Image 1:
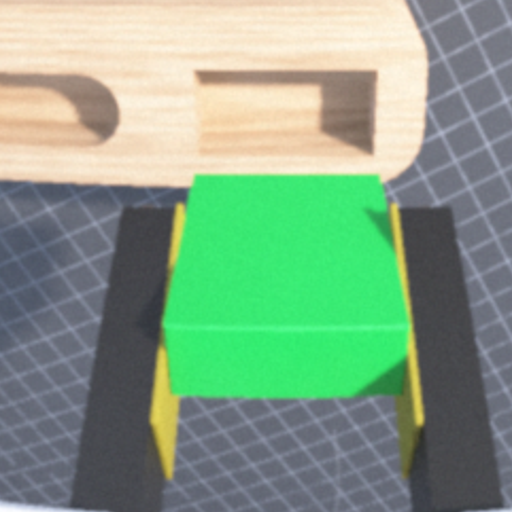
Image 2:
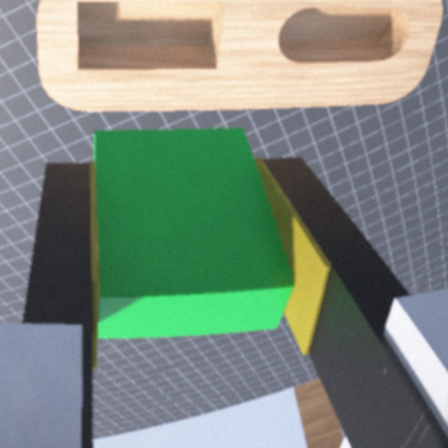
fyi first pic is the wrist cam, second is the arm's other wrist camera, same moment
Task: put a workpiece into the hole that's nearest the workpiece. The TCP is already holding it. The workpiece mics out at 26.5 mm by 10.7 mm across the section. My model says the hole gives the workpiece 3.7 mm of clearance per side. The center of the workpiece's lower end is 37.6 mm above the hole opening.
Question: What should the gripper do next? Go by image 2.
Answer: It's lined up and straight, so guide it straight in.
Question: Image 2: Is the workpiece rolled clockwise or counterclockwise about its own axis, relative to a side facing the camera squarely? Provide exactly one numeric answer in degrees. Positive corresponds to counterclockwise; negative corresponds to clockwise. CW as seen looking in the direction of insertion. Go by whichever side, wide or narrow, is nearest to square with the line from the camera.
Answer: -12.3
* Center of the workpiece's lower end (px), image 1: (286, 204)
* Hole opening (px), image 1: (285, 114)
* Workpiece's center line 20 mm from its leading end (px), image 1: (286, 284)
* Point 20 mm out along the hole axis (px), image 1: (285, 164)
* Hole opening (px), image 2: (150, 36)
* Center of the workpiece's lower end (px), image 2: (167, 151)
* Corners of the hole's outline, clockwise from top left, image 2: (76, 1), (225, 1), (217, 69), (77, 70)
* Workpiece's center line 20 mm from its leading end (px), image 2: (181, 233)
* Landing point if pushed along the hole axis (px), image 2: (148, 46)
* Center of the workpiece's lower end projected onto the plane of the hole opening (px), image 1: (286, 101)
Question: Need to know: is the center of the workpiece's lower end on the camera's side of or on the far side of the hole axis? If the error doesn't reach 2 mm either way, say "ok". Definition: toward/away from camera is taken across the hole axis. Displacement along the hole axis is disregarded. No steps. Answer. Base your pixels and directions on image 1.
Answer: Camera's side
